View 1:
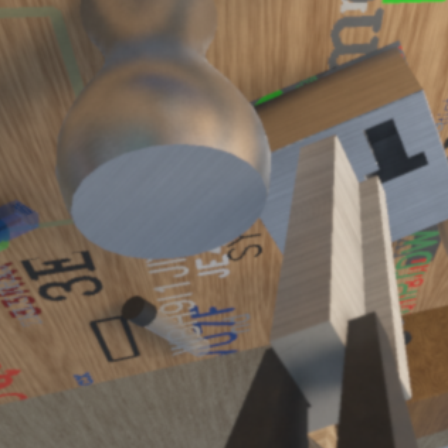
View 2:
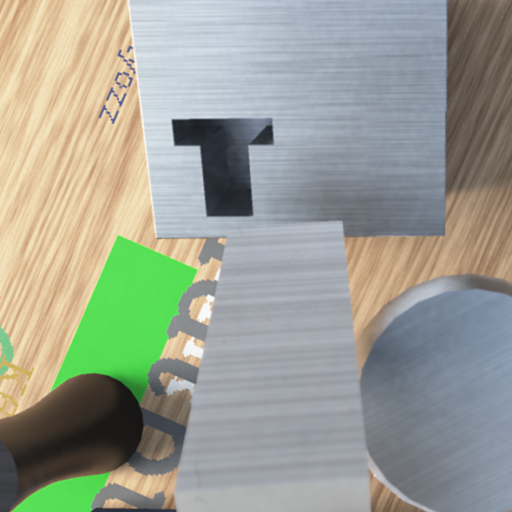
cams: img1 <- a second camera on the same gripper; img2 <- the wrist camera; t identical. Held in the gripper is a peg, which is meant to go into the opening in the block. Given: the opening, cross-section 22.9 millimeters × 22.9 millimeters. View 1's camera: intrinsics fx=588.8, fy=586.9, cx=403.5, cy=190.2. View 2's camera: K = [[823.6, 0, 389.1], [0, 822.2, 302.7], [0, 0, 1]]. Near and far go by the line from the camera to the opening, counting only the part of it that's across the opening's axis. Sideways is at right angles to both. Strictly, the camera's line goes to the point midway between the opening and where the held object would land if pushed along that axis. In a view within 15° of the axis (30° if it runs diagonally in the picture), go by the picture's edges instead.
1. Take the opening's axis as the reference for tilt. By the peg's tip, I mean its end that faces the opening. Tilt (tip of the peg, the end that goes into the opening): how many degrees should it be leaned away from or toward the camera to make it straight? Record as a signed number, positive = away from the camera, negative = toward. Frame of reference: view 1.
-6.7°
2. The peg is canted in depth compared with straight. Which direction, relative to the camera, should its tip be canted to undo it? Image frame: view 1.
Toward the camera
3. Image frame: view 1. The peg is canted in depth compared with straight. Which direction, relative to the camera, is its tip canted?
Away from the camera
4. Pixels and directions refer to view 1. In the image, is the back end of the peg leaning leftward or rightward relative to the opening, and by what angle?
Leftward, 6.1°
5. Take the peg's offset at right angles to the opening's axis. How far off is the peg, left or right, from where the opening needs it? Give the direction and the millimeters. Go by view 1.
18.7 mm left
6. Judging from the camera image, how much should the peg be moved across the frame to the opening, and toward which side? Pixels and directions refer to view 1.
18.7 mm toward the right
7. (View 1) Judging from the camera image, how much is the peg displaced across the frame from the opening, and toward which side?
18.7 mm toward the left
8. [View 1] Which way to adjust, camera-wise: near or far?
Far.
